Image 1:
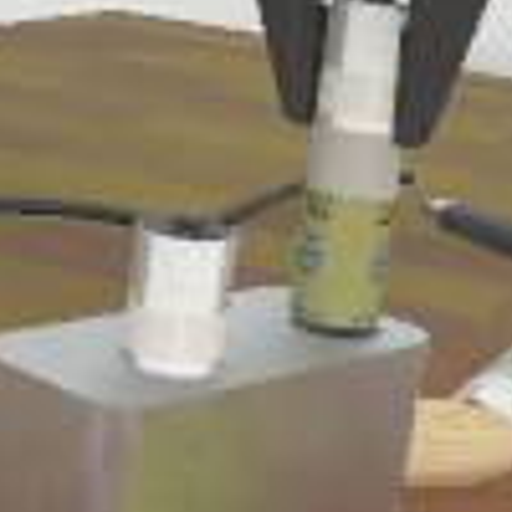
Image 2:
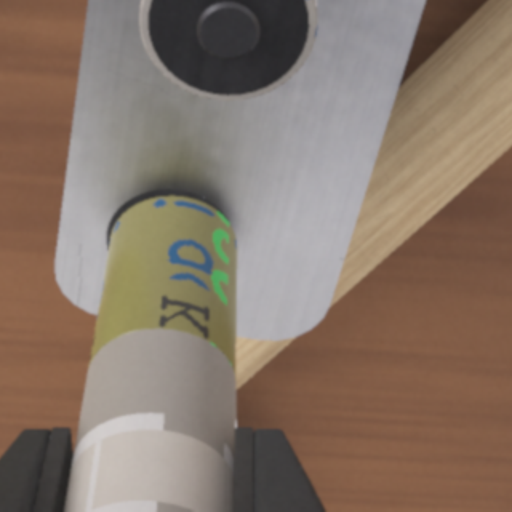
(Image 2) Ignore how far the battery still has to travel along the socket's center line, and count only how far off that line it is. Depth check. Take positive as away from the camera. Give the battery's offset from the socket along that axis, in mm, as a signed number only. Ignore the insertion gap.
-0.7
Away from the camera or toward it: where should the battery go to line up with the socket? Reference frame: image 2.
Away from it
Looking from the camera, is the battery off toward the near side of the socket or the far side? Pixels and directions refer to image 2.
Near side
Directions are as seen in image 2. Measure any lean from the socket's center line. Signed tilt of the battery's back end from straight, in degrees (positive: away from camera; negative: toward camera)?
+2°
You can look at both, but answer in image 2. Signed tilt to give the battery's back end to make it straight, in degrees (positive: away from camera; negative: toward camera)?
-2°
